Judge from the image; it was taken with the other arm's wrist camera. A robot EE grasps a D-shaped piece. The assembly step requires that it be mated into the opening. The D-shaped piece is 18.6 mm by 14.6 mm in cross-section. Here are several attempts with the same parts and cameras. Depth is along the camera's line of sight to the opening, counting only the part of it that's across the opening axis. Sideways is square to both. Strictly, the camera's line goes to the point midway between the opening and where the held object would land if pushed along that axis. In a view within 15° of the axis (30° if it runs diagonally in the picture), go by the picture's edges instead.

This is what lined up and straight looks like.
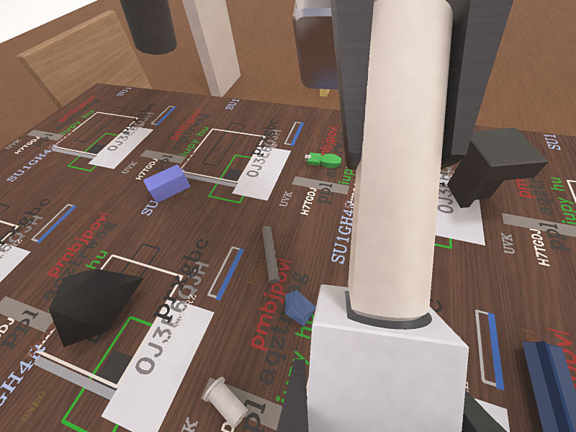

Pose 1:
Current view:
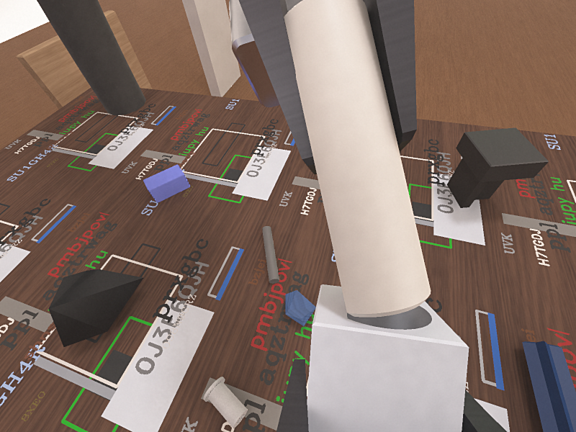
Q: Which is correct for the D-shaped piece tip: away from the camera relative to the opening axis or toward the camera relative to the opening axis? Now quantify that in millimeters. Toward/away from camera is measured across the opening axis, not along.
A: Toward, 2.2 mm
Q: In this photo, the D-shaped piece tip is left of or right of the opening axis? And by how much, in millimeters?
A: Right, 0.3 mm
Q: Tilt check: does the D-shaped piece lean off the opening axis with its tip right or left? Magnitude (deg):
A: Right, 16°
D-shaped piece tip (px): [377, 299]

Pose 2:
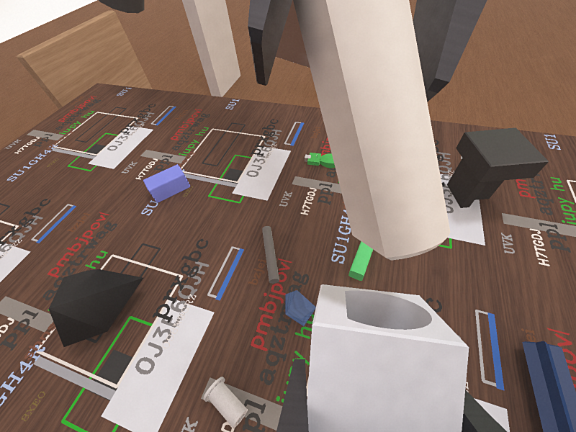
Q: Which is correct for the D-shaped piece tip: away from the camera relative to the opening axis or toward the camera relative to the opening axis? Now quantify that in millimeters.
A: Toward, 1.9 mm
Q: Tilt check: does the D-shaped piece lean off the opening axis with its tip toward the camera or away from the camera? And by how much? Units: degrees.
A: Away, 16°
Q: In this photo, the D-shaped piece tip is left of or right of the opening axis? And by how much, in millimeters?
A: Right, 2.4 mm
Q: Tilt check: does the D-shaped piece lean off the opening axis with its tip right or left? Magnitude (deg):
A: Right, 15°
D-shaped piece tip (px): [393, 241]

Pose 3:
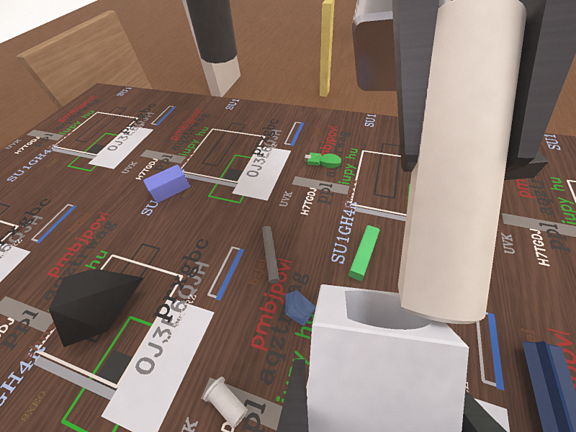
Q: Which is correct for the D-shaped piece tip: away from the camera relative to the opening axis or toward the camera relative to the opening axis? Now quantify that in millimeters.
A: Away, 4.3 mm
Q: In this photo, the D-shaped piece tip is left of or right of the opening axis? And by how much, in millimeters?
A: Right, 9.3 mm
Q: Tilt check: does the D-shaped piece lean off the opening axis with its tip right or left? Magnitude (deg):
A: Left, 2°
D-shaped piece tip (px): [427, 304]

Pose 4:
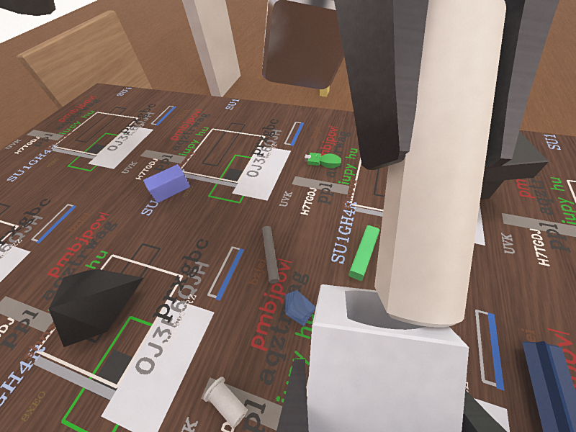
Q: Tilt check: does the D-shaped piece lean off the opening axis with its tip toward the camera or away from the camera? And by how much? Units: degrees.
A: 0°
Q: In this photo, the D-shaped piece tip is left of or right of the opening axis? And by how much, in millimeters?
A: Right, 5.7 mm
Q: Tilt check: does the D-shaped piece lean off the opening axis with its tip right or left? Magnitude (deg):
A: Left, 2°
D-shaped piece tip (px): [407, 306]

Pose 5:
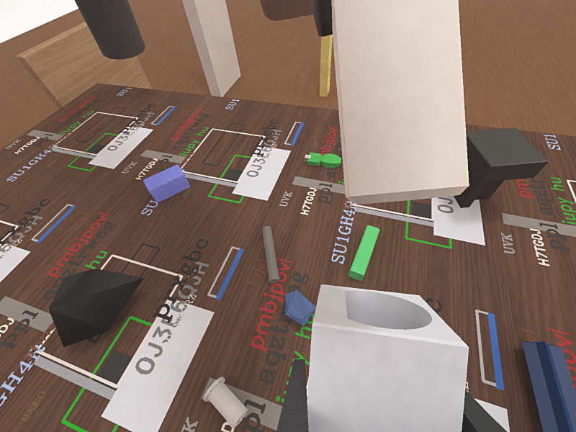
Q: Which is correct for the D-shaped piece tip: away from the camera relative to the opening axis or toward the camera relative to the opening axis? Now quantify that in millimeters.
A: Toward, 16.9 mm
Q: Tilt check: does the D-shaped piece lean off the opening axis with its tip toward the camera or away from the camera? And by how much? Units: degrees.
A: Away, 4°
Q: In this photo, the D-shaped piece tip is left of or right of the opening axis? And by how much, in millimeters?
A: Right, 0.5 mm
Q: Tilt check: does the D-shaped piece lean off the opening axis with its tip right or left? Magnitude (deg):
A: Right, 8°
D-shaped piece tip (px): [387, 200]

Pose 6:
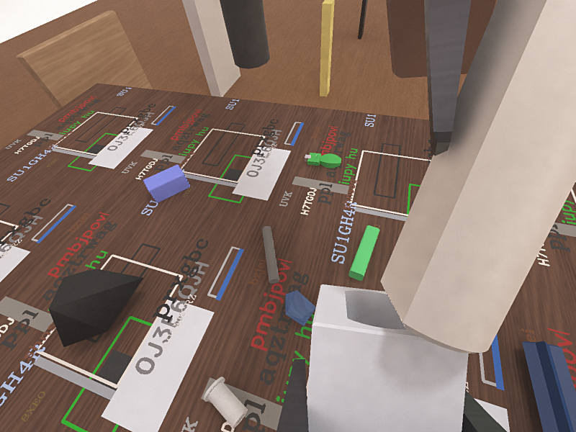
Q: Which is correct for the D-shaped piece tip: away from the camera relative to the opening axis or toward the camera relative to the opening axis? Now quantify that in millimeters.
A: Toward, 7.7 mm
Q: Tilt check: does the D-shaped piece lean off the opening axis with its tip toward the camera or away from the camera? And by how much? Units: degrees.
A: Away, 1°
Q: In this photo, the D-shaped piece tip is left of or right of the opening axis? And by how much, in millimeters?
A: Right, 7.2 mm
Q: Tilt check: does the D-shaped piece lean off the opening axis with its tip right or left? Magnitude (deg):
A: Left, 17°
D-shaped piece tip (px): [419, 315]

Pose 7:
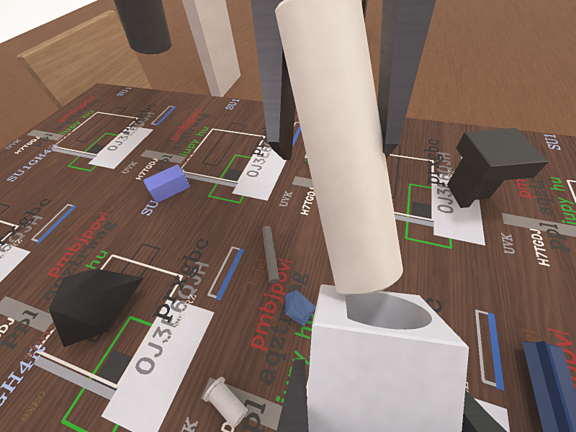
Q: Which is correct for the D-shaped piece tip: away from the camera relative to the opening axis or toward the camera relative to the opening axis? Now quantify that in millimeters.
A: Away, 7.4 mm
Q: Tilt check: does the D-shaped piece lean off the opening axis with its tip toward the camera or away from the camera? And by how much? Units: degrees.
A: Away, 16°
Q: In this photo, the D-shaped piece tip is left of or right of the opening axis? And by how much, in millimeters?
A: Left, 3.7 mm
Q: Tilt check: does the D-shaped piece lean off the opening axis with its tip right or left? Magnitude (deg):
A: Right, 13°
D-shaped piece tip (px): [359, 275]
